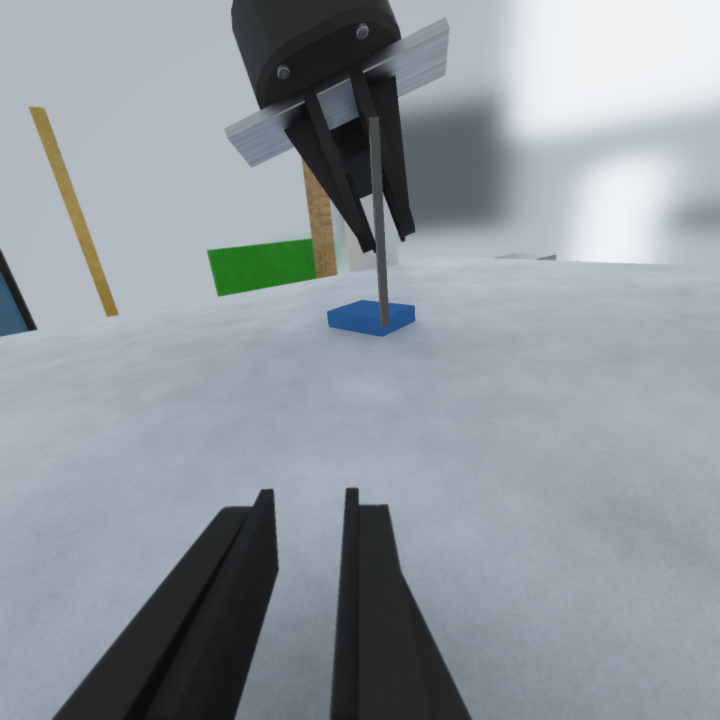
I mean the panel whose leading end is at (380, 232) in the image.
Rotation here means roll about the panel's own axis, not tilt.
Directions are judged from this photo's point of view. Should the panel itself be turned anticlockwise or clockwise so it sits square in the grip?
anticlockwise

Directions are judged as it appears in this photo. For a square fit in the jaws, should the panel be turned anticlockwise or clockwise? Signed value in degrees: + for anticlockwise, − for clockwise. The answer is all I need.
17.0
